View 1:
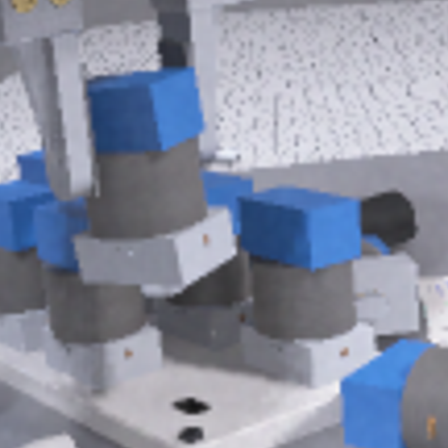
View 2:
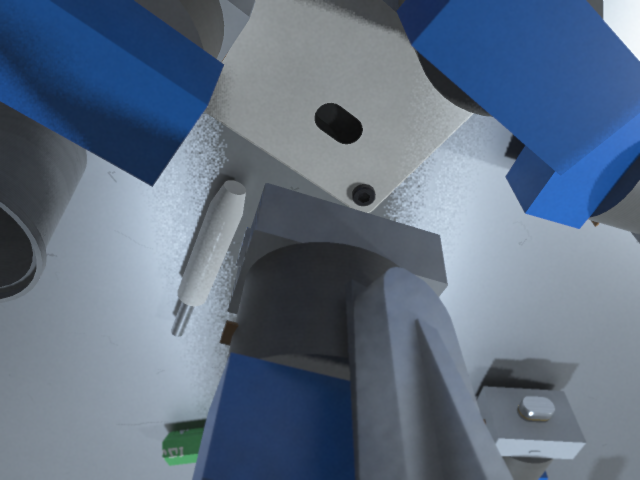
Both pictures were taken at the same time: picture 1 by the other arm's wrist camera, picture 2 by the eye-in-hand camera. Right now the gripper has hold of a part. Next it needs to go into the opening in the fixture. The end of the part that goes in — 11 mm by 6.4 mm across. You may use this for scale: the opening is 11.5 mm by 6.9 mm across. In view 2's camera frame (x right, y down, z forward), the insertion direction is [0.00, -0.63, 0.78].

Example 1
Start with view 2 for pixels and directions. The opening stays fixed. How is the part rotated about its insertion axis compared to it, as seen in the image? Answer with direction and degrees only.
counterclockwise 19 degrees

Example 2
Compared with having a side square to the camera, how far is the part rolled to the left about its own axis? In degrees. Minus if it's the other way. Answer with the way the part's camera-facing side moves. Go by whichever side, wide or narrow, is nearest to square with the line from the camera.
-17

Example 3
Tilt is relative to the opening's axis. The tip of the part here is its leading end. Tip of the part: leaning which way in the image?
Right

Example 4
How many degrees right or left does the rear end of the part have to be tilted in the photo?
4° right.

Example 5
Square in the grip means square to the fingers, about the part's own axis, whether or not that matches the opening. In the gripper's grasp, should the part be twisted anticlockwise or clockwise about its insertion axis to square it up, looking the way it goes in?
Clockwise

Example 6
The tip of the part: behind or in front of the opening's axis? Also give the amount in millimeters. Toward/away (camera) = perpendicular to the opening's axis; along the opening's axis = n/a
Behind, 5.4 mm

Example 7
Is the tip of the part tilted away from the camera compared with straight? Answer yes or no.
no

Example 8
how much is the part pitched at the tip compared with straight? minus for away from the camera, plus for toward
+4°
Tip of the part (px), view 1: (163,290)
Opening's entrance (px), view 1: (191,406)
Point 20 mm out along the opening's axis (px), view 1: (181,325)
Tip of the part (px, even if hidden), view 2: (336,229)
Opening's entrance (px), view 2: (338,124)
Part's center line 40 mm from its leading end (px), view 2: (322,453)
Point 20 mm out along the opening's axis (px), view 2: (342,172)
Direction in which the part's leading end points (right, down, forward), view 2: [0.06, -0.69, 0.72]
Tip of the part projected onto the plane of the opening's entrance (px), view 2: (332,146)
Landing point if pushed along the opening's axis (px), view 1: (178,415)

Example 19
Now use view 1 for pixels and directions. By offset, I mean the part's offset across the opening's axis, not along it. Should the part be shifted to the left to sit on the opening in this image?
No

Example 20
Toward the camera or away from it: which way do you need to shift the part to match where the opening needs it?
Away

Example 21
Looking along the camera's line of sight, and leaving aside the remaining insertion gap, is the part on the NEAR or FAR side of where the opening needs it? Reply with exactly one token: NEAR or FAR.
NEAR
